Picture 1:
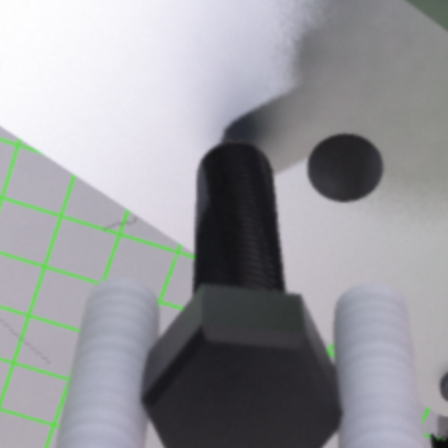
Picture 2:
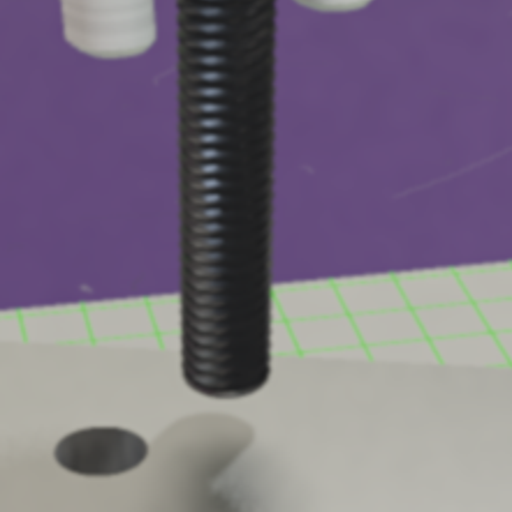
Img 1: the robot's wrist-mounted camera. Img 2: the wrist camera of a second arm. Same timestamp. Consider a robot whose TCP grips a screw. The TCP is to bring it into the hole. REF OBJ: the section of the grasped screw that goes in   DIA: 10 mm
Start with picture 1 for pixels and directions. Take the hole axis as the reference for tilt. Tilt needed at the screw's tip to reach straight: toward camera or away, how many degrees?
Toward, 5.7°
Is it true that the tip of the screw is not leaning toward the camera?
Yes
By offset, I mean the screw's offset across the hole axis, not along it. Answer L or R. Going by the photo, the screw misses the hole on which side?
L
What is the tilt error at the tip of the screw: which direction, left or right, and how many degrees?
Left, 2.8°
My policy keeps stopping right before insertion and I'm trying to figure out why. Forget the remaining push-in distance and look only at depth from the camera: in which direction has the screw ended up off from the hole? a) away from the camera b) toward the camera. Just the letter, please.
b
